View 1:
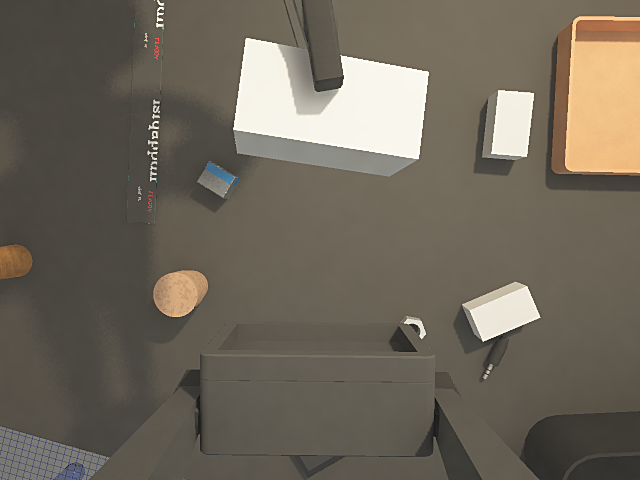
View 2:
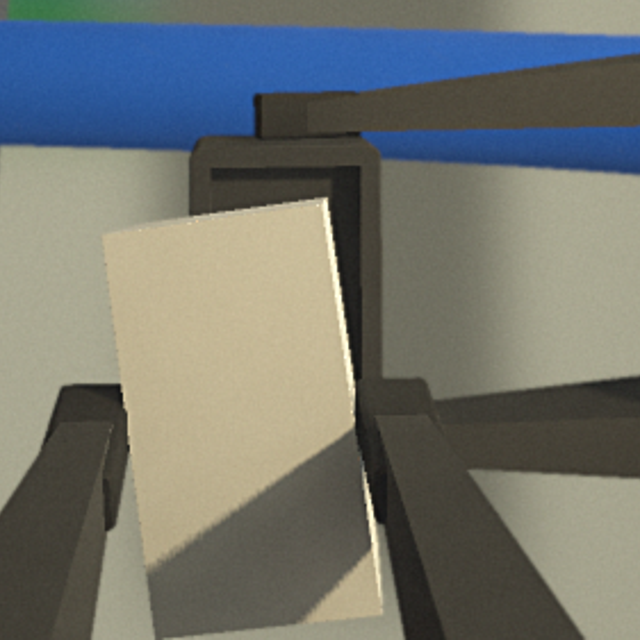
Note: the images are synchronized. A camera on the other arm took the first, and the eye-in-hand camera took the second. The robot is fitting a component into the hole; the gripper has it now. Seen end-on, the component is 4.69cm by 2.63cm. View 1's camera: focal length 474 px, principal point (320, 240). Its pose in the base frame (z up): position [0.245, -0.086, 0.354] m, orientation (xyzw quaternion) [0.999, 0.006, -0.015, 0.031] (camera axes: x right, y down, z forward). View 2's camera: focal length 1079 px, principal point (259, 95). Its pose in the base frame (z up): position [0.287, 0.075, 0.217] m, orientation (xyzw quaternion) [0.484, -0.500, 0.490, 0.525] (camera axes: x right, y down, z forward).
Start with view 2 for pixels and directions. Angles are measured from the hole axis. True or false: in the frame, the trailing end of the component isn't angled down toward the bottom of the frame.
True
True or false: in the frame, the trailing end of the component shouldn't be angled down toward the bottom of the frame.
False
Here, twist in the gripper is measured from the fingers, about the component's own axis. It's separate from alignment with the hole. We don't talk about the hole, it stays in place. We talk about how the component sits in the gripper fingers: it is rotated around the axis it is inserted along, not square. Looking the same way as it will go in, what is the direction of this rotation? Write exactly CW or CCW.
CCW
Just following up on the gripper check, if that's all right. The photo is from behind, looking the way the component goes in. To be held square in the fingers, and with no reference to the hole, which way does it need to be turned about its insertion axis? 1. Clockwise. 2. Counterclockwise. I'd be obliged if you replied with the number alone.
1
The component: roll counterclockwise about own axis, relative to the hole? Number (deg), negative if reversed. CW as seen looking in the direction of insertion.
7.6
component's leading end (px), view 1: (321, 156)
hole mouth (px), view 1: (317, 336)
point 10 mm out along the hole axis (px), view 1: (318, 299)
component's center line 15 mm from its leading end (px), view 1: (327, 103)
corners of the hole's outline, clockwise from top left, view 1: (237, 323), (398, 325), (417, 351), (217, 349)
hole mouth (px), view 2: (287, 297)
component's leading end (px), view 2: (256, 380)
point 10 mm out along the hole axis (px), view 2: (289, 311)
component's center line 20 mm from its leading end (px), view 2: (241, 415)
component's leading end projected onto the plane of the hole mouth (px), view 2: (252, 296)
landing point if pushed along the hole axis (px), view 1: (319, 330)
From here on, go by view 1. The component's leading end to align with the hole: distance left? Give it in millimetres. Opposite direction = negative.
0.3
